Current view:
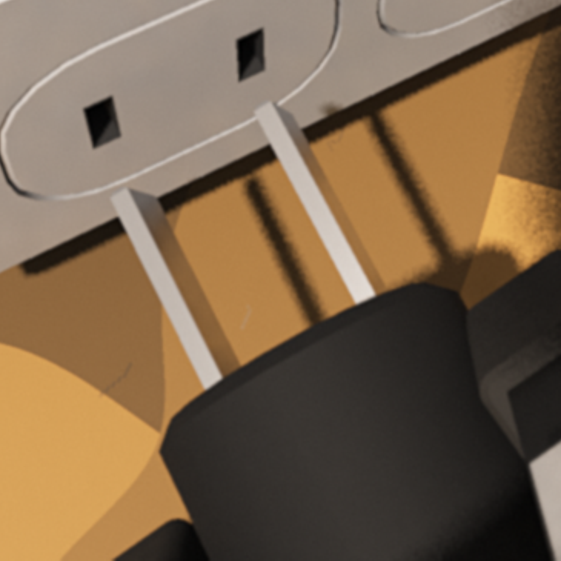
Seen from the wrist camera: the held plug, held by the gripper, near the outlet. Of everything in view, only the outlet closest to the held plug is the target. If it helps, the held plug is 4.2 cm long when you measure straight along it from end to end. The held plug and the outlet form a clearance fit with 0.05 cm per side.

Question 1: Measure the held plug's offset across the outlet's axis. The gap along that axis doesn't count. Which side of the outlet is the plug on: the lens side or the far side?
the far side
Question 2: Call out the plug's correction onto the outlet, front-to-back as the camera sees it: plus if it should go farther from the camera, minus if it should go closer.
-1 mm
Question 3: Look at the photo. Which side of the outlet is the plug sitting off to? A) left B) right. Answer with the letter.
A
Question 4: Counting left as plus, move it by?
-1 mm
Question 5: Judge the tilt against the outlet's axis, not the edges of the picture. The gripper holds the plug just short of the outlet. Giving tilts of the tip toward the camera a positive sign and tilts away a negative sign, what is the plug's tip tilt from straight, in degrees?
+8°
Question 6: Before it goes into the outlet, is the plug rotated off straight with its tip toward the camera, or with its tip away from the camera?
It's rotated with its tip toward the camera.
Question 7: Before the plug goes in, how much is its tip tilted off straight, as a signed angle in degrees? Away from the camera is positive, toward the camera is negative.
-8°
